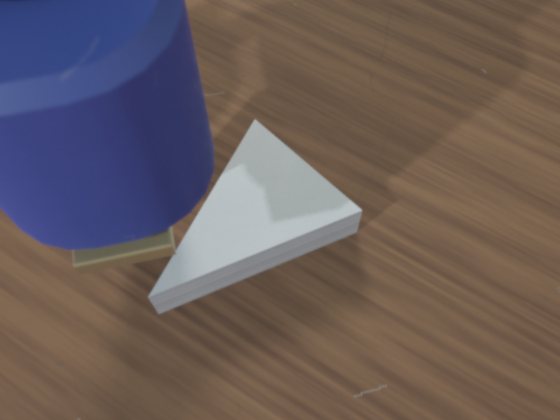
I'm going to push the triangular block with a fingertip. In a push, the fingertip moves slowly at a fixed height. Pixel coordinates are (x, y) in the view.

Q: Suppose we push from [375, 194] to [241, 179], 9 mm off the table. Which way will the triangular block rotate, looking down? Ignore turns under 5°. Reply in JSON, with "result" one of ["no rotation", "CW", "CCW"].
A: {"result": "CCW"}
